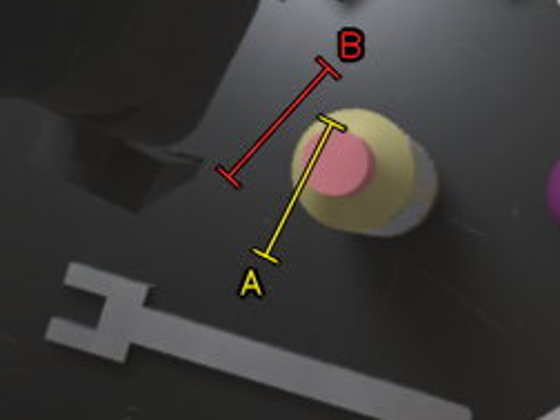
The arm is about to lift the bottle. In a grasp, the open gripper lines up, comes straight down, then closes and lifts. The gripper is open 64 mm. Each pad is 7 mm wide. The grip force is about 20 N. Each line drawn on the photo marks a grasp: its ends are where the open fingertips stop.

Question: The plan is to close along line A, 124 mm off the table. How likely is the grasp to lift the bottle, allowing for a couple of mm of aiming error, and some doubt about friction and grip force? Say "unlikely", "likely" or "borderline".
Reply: unlikely
